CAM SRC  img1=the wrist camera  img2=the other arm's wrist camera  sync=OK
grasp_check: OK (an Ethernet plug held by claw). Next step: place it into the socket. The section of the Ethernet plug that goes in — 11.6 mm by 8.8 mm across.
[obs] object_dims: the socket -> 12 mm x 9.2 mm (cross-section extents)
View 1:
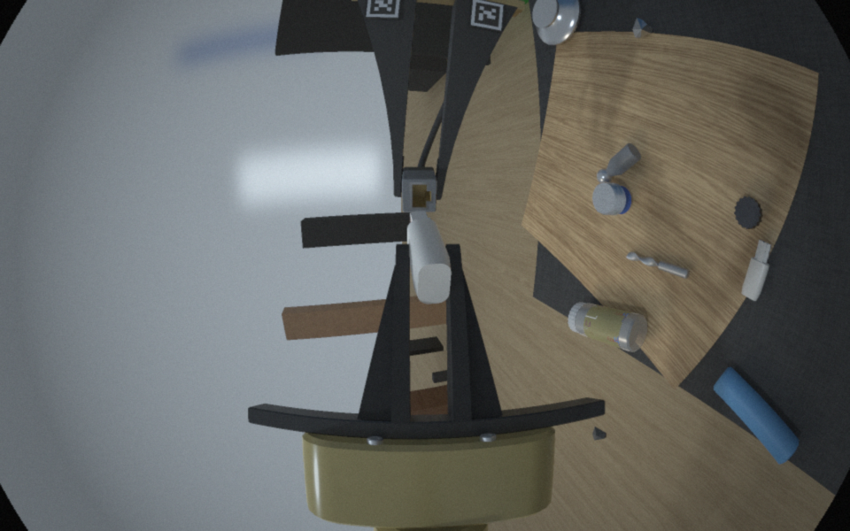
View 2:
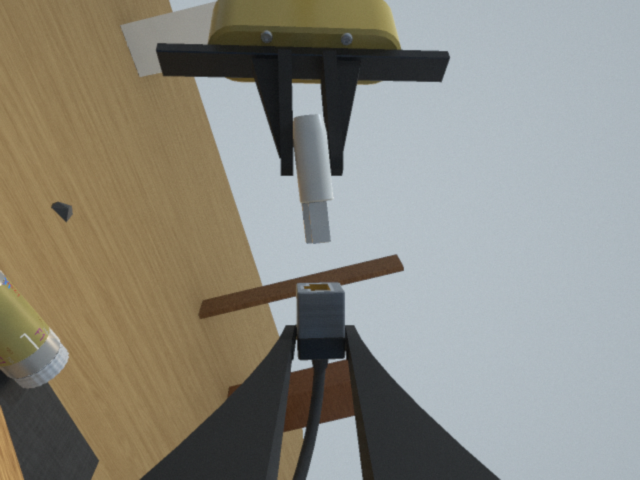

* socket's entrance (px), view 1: (419, 196)
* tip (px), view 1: (417, 222)
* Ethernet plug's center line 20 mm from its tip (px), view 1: (423, 245)
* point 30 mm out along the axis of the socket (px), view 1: (420, 222)
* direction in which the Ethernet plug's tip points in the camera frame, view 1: [-0.13, -0.55, 0.82]
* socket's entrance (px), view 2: (319, 287)
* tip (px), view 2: (320, 241)
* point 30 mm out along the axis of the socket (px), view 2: (319, 204)
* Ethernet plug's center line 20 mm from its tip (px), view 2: (314, 188)
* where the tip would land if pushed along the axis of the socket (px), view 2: (320, 283)
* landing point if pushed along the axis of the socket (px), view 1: (417, 209)
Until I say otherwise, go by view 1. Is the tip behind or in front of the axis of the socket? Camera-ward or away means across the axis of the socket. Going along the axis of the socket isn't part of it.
behind
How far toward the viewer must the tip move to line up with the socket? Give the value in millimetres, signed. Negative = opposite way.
7
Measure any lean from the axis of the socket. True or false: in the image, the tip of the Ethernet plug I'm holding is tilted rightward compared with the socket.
False
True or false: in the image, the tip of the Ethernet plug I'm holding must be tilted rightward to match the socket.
True
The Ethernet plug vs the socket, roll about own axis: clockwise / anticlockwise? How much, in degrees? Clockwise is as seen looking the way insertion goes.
0°
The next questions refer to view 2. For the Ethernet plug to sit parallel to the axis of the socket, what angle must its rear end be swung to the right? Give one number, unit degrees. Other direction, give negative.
6
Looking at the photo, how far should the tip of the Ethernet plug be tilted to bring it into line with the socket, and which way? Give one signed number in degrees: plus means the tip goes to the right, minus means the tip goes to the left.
-6°
